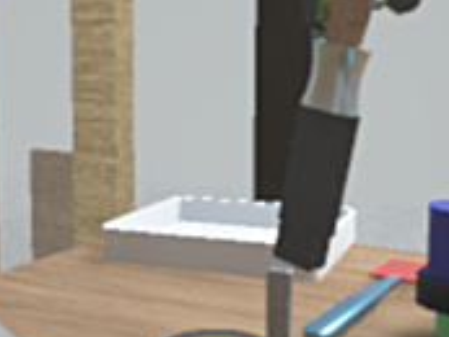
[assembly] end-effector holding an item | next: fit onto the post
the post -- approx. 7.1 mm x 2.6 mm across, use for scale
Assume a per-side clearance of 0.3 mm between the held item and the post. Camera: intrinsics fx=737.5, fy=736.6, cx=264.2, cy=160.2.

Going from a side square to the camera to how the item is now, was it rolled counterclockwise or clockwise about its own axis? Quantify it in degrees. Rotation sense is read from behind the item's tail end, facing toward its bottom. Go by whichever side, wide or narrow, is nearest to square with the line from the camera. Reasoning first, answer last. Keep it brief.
Across its bottom, its midline runs from (280, 254) to (317, 270)
Square to the camera, that would run from (275, 257) to (321, 267)
So it's rolled about 34° clockwise
Final answer: 34° clockwise

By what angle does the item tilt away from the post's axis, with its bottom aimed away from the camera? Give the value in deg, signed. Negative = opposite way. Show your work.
If it were straight, the item would be seen about 75° from end-on
It's seen about 72° from end-on
Its tail end leans 75 - 72 = 3° toward the camera, so its bottom points away from the camera
Final answer: 3

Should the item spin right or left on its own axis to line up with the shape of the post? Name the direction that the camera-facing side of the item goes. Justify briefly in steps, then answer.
Across its bottom, its midline runs from (280, 254) to (317, 270)
Matched to the post, that would run from (276, 255) to (320, 268)
So it's rolled about 19° left
Final answer: right
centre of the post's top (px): (280, 268)
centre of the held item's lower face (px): (298, 262)
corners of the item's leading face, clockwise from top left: (271, 256), (289, 252), (326, 268), (308, 272)
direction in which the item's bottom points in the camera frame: [-0.18, 0.96, 0.19]
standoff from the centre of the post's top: 4.0 mm
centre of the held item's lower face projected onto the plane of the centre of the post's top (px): (298, 276)
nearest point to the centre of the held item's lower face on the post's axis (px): (280, 254)
